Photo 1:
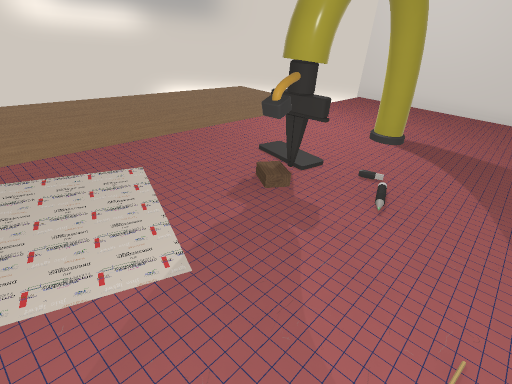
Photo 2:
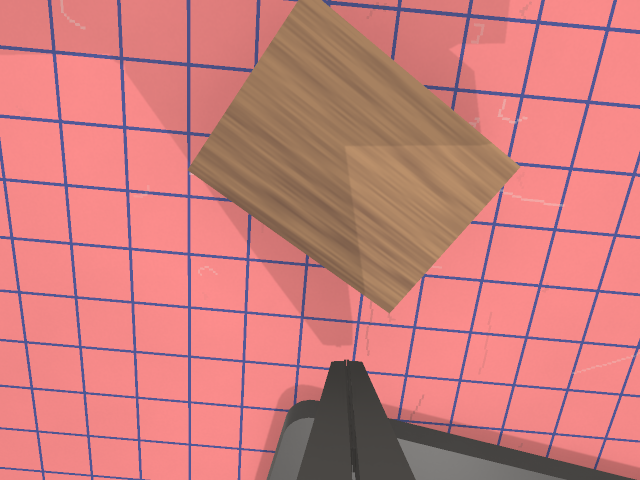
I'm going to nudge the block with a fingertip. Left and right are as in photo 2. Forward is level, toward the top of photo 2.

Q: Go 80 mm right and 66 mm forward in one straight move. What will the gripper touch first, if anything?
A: Nothing
